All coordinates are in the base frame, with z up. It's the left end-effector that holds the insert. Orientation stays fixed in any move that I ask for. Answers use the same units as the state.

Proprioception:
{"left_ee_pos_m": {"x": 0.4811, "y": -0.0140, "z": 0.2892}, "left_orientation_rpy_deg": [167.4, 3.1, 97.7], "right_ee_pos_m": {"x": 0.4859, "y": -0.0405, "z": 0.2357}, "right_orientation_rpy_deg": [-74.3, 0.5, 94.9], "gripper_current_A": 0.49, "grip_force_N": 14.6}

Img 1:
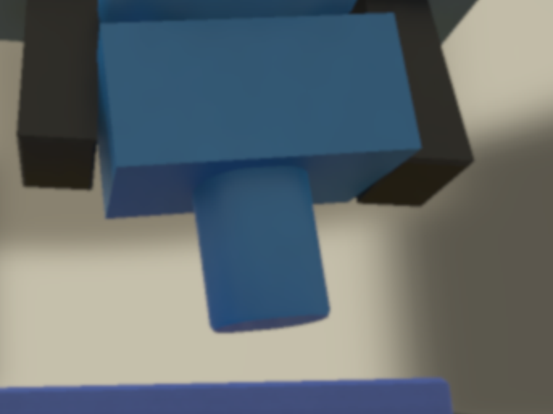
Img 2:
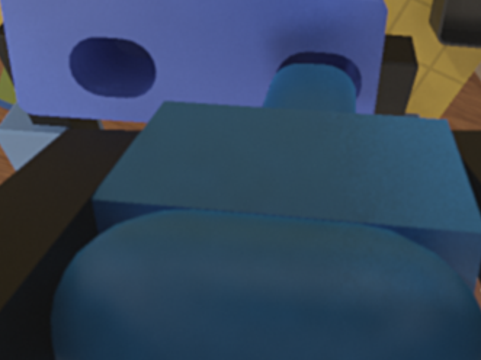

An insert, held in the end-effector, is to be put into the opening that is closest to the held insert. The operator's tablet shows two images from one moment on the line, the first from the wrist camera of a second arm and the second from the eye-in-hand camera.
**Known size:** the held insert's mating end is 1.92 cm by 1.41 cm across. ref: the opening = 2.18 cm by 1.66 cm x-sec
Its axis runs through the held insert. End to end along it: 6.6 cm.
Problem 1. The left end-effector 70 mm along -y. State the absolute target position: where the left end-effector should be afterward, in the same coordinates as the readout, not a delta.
{"x": 0.4811, "y": -0.0840, "z": 0.2892}
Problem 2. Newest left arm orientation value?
[167.4, 3.1, 97.7]
